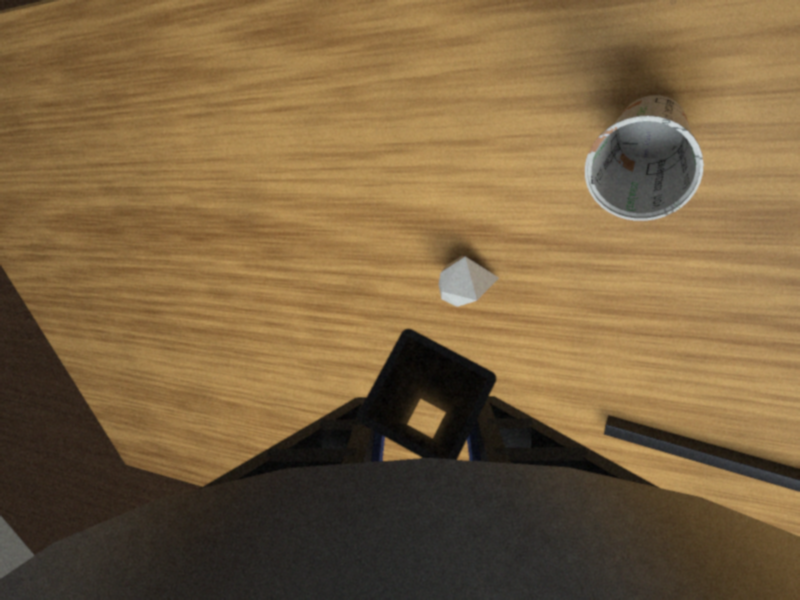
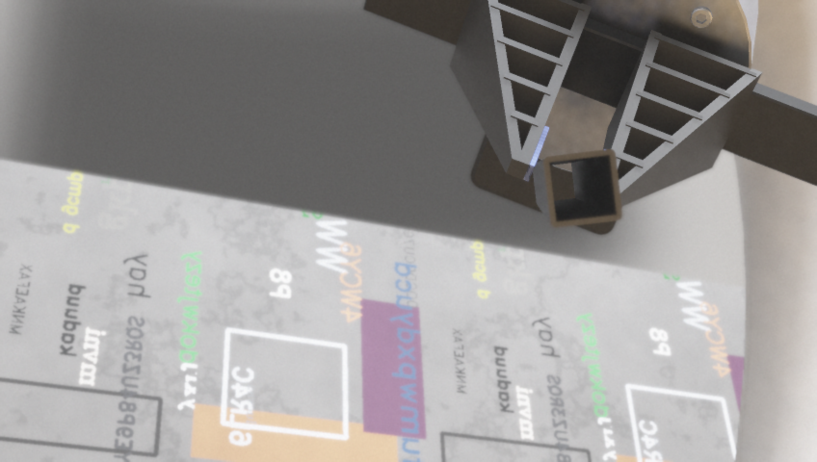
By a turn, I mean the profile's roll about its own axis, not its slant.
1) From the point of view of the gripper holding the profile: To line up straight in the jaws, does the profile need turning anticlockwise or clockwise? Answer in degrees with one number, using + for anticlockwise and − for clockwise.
28.6
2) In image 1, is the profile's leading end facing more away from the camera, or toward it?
away
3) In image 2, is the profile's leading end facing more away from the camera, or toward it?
toward
